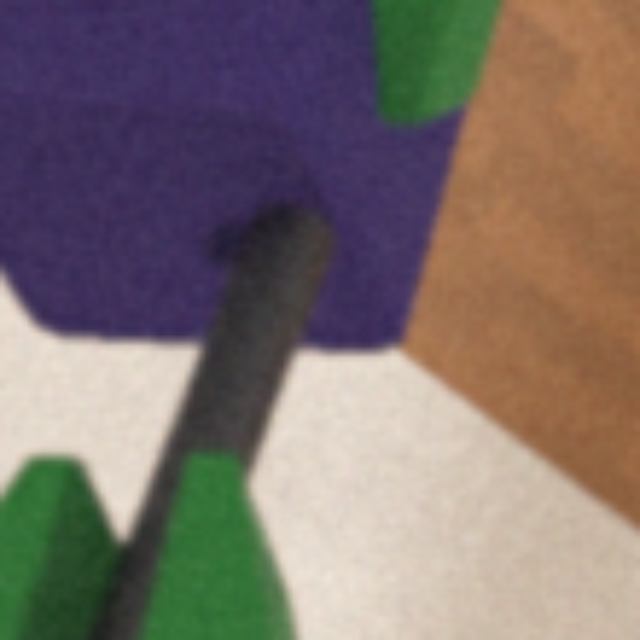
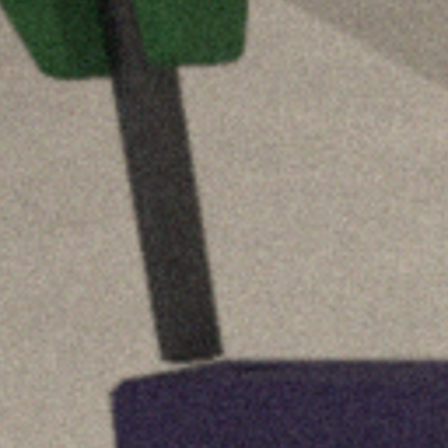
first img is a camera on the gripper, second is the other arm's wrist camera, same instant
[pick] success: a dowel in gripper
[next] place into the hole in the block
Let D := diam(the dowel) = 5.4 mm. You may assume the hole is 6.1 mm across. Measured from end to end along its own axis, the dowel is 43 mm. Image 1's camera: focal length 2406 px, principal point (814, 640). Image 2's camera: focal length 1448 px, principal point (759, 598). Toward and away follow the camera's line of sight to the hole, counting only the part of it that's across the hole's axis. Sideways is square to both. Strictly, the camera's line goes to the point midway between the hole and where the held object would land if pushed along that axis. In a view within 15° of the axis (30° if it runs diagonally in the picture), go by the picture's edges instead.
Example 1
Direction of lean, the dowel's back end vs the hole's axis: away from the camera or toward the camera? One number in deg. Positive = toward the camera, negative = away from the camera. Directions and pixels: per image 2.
7
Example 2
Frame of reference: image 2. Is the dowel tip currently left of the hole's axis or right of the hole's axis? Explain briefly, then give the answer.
Leading end at (192, 357), hole at (258, 367)
Gap along the axis ≈ 1.2 mm
Pushed straight in, it lands at (193, 370)
Its miss has a component of 64.7 px left
Scale that way ≈ 11.75 px/mm
Offset = 64.7 / 11.75 = 5.5 mm
=> Left
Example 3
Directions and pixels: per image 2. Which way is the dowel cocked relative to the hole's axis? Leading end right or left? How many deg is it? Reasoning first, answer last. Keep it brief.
Leading end at (192, 357)
20 mm back along its center line: (152, 120)
If it were straight, that would be at (170, 120)
The difference has a component of 17.6 px left
At about 12.72 px/mm, that's 17.6 / 12.72 = 1.4 mm
Its back end leans asin(1.4 / 20) = 4° that way, so its leading end points right
=> Right, 4°
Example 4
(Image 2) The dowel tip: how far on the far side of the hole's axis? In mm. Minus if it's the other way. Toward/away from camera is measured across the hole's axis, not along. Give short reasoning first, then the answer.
Image 2: leading end at (192, 357), hole at (258, 367)
Image 1: leading end at (292, 234), hole at (253, 257)
Let g be the gap along the axis, d the offset away from image 2's camera, and s the offset to the right in image 2
s ≈ -5.5 mm
In image 2 it looks 1.0 mm out along the axis: 1.0 g + 0.08 d = 1.0
In image 1 it looks 1.8 mm across the axis (right is positive): 0.78 d - 0.63 s = 1.8
Solving: g = 1.2 mm, d = -2.1 mm
=> -2.1
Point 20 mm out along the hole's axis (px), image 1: (171, 518)
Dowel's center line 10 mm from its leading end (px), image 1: (249, 350)
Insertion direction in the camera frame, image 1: [0.14, -0.87, 0.47]
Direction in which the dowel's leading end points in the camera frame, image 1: [0.14, -0.80, 0.59]
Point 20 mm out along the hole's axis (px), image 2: (239, 138)
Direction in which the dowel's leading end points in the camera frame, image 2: [0.02, 0.93, 0.37]
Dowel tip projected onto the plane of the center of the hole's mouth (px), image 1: (297, 219)
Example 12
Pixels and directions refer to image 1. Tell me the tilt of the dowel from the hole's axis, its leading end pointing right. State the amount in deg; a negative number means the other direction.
3
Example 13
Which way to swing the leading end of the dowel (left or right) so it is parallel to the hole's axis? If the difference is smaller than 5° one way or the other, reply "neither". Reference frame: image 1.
neither
